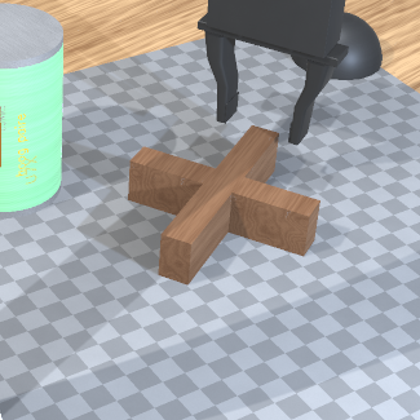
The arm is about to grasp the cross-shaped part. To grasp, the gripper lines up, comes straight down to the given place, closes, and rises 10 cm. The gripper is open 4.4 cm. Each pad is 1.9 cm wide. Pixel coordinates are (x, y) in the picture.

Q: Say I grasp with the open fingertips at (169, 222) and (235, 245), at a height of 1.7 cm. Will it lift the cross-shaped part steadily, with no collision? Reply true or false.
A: true
